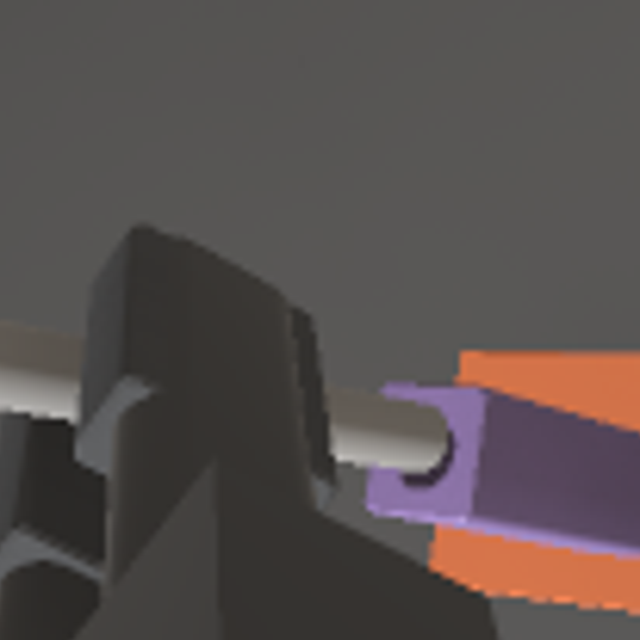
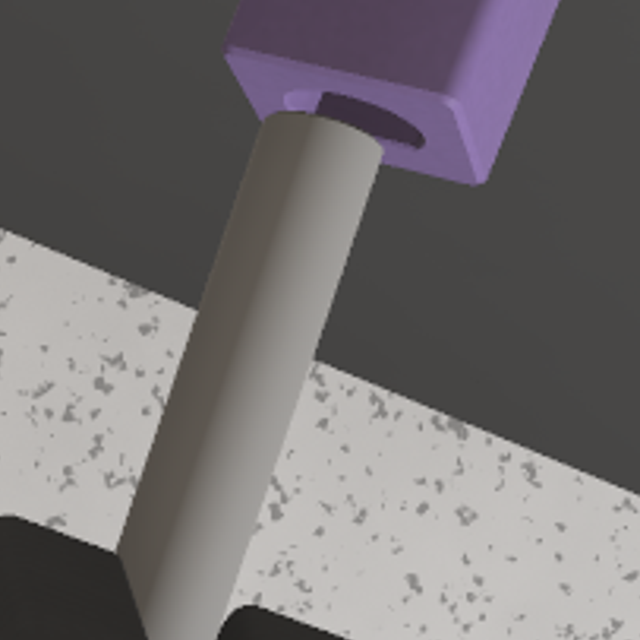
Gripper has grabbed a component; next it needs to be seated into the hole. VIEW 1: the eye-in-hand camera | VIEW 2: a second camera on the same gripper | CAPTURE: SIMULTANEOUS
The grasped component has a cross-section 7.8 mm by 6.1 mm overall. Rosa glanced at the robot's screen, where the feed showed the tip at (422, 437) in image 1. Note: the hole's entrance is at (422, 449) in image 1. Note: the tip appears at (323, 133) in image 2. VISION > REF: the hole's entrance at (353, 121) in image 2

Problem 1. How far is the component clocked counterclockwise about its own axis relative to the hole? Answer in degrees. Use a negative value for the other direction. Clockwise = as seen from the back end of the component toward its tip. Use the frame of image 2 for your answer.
-19

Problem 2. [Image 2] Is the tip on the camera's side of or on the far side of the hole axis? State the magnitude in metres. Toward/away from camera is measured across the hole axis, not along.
camera's side, 0.001 m

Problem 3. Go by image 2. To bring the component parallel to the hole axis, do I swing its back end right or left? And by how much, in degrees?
left, 3°

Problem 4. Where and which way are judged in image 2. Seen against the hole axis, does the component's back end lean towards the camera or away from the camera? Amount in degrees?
towards, 1°
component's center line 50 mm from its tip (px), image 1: (77, 378)
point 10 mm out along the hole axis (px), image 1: (365, 435)
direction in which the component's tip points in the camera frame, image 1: [0.73, 0.22, 0.65]
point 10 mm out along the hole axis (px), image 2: (294, 267)
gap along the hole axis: 0.002 m
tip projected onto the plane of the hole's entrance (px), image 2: (332, 111)
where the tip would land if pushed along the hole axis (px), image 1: (431, 439)

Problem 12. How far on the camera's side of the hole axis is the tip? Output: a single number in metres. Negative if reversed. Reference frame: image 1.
+0.001
